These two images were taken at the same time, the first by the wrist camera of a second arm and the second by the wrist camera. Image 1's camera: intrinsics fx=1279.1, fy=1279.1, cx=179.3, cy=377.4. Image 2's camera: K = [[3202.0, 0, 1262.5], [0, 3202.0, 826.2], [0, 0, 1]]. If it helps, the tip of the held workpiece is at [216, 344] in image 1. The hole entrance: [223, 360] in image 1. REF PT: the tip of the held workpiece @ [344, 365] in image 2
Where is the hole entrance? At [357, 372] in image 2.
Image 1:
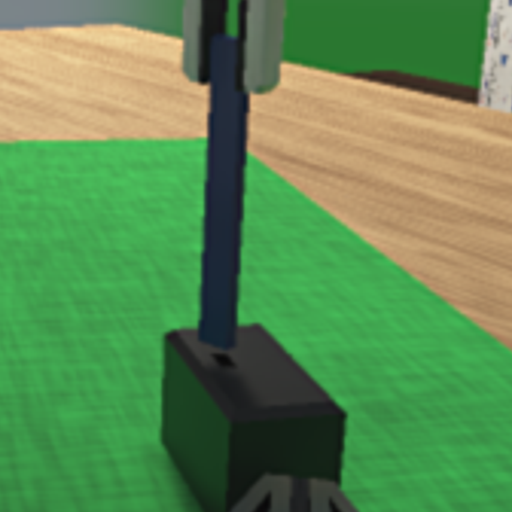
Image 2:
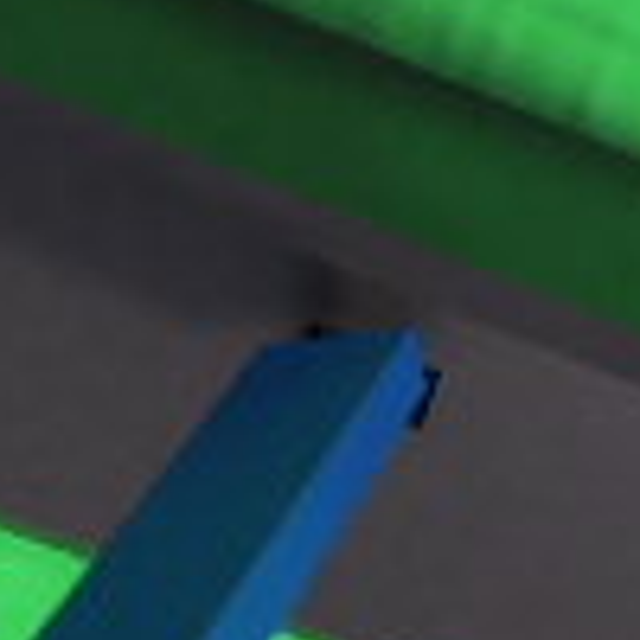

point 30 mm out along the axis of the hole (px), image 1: [230, 224]
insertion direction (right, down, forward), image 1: [-0.03, 0.93, 0.38]
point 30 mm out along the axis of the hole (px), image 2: [205, 606]
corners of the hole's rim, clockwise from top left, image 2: [292, 313], [442, 372], [422, 430], [273, 372]
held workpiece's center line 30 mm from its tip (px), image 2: [179, 602]
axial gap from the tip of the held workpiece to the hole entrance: 3.9 mm
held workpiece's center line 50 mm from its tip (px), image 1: [228, 108]
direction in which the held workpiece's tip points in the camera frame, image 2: [-0.02, -0.47, 0.88]
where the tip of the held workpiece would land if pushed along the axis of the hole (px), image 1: [215, 361]
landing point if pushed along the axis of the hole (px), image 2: [361, 339]
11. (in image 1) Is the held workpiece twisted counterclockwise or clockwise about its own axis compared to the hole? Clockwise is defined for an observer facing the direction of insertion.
counterclockwise
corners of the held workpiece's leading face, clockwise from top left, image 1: [197, 341], [208, 337], [235, 347], [225, 351]
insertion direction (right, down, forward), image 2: [-0.02, -0.47, 0.88]
